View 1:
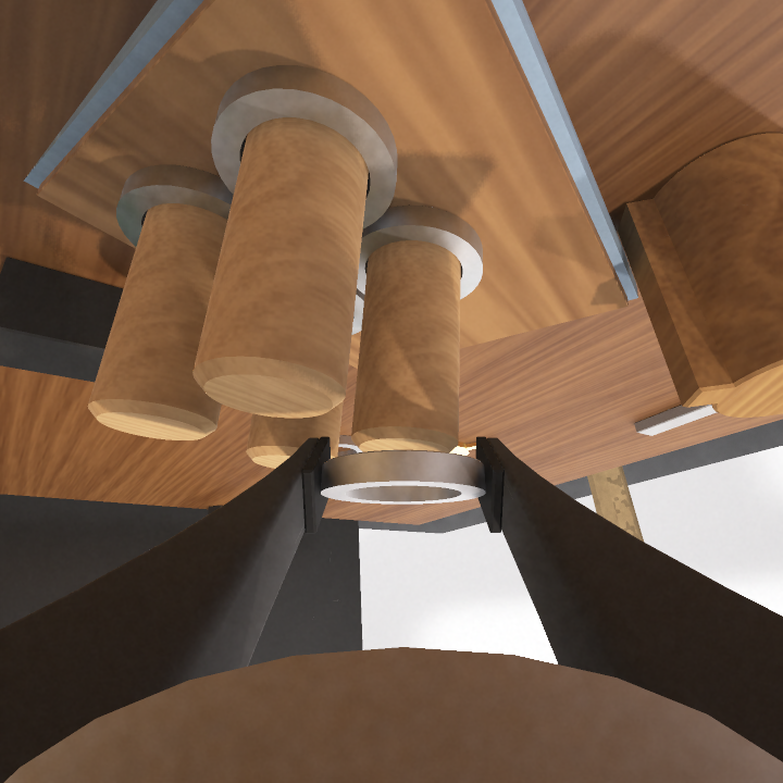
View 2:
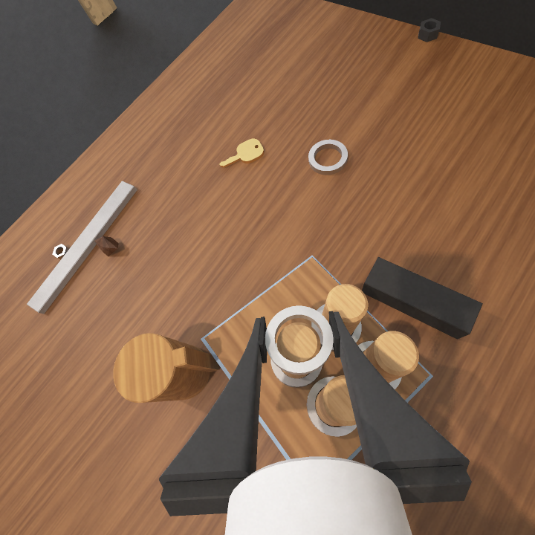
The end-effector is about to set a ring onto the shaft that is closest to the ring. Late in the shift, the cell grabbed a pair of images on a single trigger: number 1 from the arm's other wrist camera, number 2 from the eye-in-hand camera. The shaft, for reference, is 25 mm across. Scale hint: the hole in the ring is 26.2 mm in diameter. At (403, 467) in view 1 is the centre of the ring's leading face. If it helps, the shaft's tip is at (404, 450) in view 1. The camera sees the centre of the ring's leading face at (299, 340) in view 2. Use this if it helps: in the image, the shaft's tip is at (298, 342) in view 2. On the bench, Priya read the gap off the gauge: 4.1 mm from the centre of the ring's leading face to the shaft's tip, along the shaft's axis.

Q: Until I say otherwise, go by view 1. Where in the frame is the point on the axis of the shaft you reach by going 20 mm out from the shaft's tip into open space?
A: (399, 540)

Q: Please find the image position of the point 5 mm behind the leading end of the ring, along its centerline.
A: (403, 489)

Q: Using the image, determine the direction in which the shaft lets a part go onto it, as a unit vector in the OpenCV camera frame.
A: [0.05, -0.94, 0.35]

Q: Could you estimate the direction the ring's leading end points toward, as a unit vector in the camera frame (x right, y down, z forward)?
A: [0.00, -0.94, 0.33]

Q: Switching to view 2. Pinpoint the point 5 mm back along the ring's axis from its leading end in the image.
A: (298, 338)

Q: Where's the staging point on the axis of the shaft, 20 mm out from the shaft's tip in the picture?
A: (300, 333)

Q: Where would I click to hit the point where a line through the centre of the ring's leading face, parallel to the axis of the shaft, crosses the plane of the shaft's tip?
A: (298, 342)

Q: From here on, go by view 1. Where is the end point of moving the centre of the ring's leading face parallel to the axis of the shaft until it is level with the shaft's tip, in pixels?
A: (404, 450)

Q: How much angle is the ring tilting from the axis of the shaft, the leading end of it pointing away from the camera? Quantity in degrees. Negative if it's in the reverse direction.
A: -0.7

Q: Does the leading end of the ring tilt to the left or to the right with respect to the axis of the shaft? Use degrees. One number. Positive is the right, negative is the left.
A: -3.1

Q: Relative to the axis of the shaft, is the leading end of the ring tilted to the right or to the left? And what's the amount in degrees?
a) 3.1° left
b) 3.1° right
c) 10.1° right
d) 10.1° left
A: a
